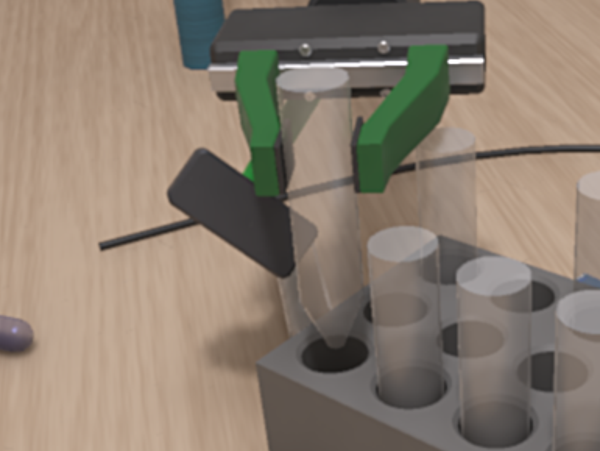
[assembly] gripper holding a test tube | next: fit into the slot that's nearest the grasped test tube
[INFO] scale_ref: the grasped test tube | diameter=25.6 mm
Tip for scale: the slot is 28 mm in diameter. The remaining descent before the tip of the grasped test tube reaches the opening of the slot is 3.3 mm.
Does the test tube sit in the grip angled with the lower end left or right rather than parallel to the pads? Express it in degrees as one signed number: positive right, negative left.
-1
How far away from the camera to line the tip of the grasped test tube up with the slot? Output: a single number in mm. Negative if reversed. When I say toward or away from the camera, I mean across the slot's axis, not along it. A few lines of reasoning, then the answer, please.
Lower end at [336, 343], slot at [334, 350]
Gap along the axis ≈ 3.3 mm
Pushed straight in, it lands at [336, 350]
Its miss has a component of 0.4 px closer to the camera
Scale that way ≈ 1.41 px/mm
Offset = 0.4 / 1.41 = 0.3 mm
=> 0.3
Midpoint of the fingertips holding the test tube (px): [317, 170]
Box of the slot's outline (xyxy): [300, 331, 368, 370]
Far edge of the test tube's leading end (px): [335, 339]
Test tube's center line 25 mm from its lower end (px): [331, 292]
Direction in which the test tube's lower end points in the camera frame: [0.05, 0.85, 0.53]
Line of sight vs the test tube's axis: 55°
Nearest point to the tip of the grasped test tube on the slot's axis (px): [334, 343]
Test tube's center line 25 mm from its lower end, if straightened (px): [330, 292]
